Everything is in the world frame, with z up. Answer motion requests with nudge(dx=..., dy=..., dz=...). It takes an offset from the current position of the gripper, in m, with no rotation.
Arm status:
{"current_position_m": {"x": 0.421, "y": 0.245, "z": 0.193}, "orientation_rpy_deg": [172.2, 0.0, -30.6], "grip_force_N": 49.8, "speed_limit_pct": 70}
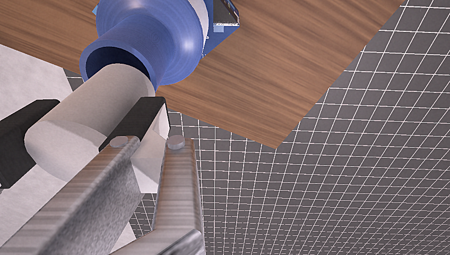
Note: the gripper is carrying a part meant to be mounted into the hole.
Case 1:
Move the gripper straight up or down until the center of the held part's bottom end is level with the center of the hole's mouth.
nudge(dx=0.000, dy=0.000, dz=-0.005)
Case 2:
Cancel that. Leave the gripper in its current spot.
nudge(dx=0.000, dy=0.000, dz=0.000)
